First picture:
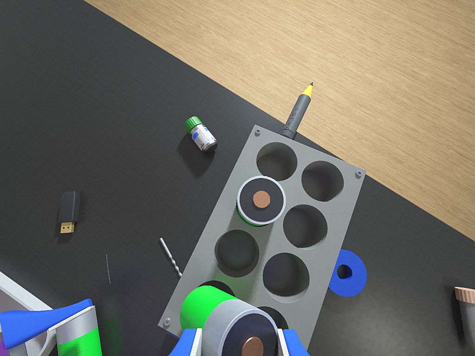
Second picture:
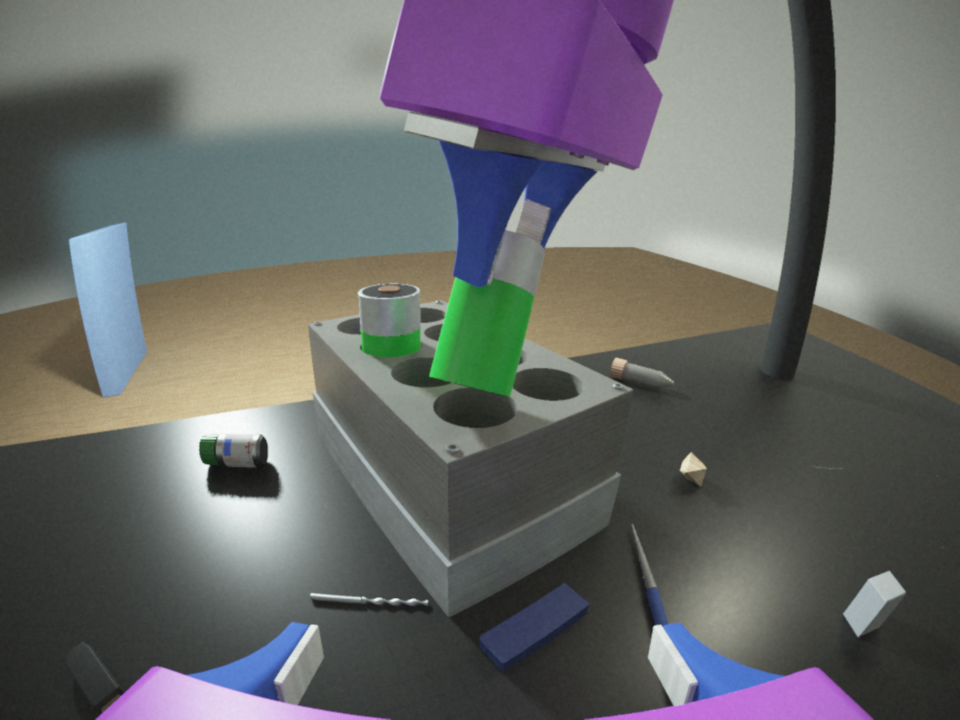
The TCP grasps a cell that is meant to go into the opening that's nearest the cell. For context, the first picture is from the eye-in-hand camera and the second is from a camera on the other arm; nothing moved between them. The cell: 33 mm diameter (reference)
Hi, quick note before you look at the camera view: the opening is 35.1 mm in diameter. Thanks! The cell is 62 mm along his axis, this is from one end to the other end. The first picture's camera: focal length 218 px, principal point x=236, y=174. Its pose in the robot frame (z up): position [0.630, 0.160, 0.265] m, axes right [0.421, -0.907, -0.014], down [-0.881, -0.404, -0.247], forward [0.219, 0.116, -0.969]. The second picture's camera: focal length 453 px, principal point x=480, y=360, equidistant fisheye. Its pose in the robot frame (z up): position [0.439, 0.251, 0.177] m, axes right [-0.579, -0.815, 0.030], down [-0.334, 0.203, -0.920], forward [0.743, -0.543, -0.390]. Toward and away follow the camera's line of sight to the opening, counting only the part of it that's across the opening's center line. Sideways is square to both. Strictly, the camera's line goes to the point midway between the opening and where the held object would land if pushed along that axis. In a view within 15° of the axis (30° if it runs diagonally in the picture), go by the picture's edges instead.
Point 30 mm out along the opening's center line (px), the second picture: x=477, y=338
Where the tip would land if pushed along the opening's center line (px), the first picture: x=206, y=306
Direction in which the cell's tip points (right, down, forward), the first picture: [-0.48, 0.24, 0.85]
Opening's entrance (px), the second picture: x=475, y=406
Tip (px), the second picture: x=469, y=387
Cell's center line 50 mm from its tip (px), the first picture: x=239, y=341
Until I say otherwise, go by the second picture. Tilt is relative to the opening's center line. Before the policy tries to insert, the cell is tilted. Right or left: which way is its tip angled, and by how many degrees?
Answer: Left, 13 degrees
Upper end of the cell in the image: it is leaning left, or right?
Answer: right
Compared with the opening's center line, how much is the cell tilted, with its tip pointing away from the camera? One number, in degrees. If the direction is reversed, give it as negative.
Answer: -27
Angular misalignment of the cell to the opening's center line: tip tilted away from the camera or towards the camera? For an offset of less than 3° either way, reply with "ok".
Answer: Towards
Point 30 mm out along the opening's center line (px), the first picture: x=207, y=323
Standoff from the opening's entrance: 10.8 mm
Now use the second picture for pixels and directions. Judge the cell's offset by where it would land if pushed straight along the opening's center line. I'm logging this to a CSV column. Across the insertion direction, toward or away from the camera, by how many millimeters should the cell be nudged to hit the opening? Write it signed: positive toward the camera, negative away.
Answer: -4.5
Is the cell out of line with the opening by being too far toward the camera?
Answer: Yes
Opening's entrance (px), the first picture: x=213, y=306
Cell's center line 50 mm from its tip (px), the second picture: x=500, y=268
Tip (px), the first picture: x=203, y=312
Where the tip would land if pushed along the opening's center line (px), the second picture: x=469, y=411
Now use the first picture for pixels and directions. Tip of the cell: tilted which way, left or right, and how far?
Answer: 26° to the left
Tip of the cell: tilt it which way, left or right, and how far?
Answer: 26° to the right
